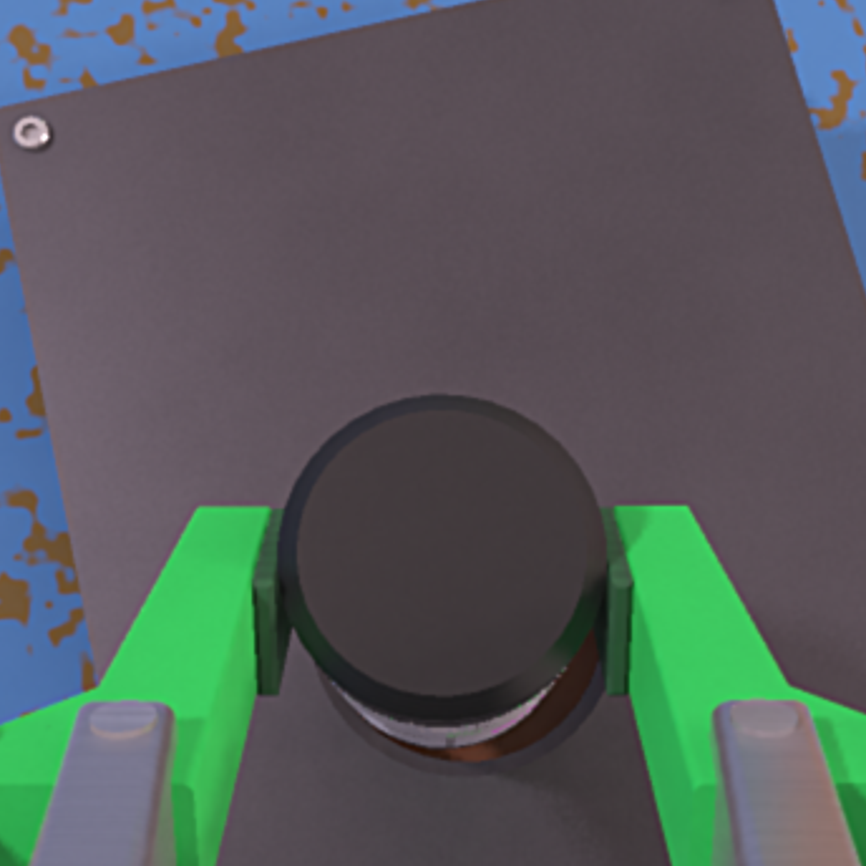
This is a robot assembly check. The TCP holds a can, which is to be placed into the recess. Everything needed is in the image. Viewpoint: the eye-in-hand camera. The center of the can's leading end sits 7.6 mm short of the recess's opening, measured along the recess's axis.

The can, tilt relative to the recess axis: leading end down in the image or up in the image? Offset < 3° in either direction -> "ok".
ok
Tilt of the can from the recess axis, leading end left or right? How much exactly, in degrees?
0°
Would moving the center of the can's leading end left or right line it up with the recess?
right
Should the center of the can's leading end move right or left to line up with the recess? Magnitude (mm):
right, 3 mm
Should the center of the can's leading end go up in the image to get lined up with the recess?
yes
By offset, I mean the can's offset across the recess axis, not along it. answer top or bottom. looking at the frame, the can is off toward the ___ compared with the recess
bottom
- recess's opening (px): (464, 618)
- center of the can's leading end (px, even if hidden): (443, 633)
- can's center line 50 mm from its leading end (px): (442, 572)
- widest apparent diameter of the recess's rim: 282 px
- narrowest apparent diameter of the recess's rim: 278 px
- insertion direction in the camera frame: [0.01, 0.21, 0.98]
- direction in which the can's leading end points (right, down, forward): [0.02, 0.21, 0.98]
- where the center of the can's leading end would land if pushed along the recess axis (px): (443, 639)
